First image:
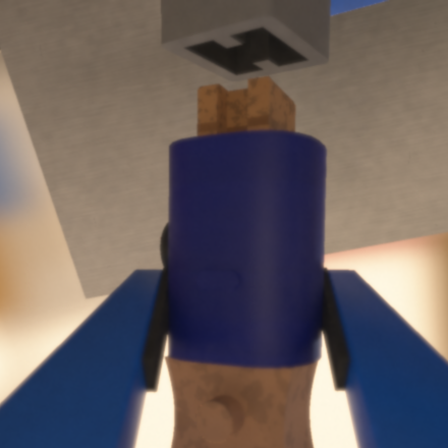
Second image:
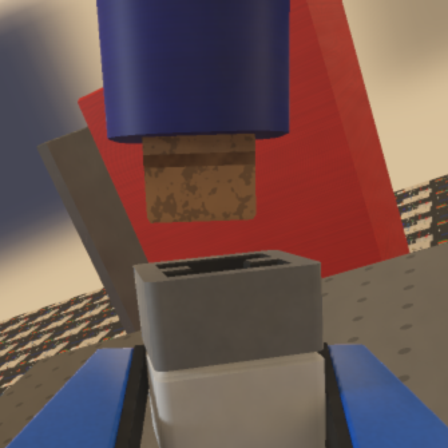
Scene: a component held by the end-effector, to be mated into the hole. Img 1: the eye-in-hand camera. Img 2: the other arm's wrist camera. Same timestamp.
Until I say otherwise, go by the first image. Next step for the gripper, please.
Swing the component's tail end 3° to the far side, pivoting on its leading end. Roll it 9° counterclockwise, as seen from its tail end. Move the component 1.7 mm to the near side. Then slide it straight in.
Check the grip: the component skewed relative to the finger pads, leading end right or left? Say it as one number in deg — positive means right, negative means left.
1
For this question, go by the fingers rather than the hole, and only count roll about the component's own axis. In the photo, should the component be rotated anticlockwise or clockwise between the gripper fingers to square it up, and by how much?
It should be rotated 25° clockwise between the fingers.
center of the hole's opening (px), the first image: (248, 54)
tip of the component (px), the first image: (248, 94)
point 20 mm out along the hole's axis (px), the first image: (246, 182)
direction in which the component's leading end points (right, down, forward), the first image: [0.02, -1.00, -0.06]
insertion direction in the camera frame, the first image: [0.01, -0.99, -0.12]
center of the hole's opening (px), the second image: (218, 264)
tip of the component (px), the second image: (201, 217)
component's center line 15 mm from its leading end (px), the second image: (196, 80)
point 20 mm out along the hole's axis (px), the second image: (204, 85)
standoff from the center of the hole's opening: 5.6 mm
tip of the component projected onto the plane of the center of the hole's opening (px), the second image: (205, 264)
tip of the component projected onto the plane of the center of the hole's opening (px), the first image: (249, 58)
